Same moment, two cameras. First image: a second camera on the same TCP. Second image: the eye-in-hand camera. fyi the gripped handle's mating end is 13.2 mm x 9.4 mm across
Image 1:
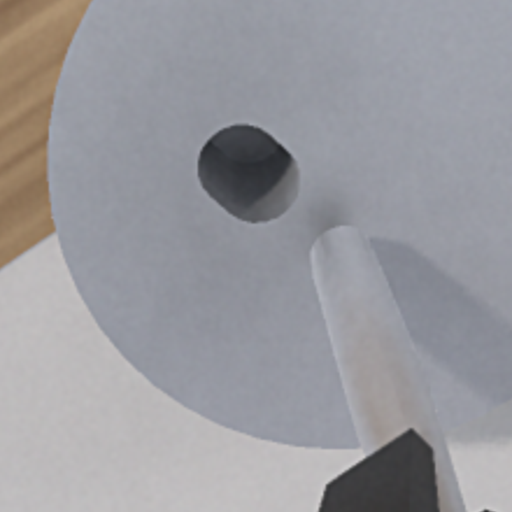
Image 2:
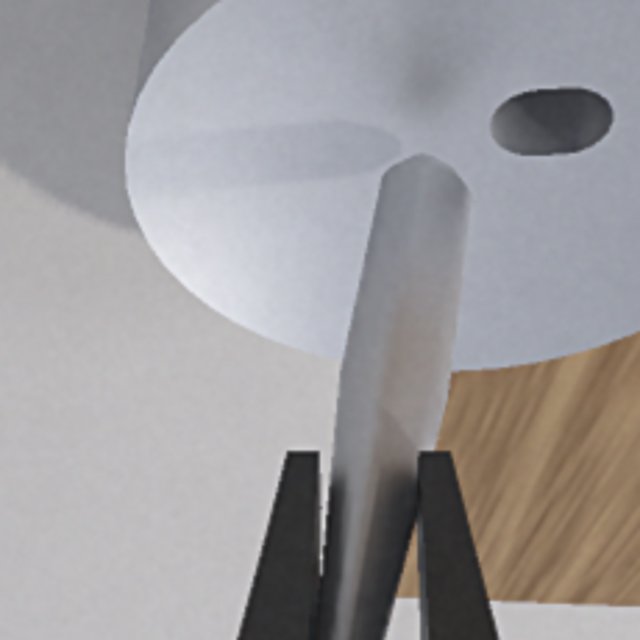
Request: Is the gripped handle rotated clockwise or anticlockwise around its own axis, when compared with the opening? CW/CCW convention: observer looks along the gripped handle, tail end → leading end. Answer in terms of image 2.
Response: clockwise
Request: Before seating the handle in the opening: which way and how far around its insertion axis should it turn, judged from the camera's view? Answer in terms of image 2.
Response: counterclockwise 35°
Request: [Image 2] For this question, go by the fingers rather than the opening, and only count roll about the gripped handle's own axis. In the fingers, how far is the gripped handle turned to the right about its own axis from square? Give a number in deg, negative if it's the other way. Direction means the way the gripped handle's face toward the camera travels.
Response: +31
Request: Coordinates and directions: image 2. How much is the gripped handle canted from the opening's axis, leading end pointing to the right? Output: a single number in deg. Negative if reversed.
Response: +8
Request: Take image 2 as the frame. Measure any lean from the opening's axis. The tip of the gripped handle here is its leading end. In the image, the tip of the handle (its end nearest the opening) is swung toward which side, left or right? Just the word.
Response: right
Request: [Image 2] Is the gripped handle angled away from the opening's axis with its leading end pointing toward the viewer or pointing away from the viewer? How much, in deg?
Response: 6° away
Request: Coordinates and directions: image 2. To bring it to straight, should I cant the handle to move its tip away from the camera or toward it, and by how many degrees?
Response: Tip toward the camera, 6°
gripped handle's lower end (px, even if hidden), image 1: (338, 251)
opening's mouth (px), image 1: (249, 174)
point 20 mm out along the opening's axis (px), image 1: (255, 215)
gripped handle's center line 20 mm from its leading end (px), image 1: (365, 328)
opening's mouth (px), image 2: (551, 123)
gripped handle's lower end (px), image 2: (430, 172)
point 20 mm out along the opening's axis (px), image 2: (567, 236)
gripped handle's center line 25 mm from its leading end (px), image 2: (406, 314)
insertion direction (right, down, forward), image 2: [-0.01, -0.80, 0.59]
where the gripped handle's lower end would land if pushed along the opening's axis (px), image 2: (429, 137)
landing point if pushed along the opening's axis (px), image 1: (333, 236)
